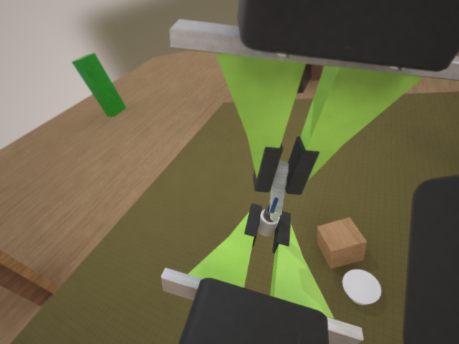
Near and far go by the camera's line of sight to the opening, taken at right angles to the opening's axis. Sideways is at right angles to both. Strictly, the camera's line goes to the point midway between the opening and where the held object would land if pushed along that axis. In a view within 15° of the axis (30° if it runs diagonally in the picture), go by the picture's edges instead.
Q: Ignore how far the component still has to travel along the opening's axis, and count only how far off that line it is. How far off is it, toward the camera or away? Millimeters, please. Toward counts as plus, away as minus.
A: +8.2 mm

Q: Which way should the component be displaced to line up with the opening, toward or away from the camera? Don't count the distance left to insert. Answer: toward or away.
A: away

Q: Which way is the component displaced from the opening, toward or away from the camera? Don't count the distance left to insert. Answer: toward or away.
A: toward

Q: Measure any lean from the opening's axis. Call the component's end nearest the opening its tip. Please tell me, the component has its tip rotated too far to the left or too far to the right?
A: Too far to the right.

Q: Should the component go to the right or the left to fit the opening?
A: It should go to the left.

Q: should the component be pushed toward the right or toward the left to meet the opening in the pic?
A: toward the left
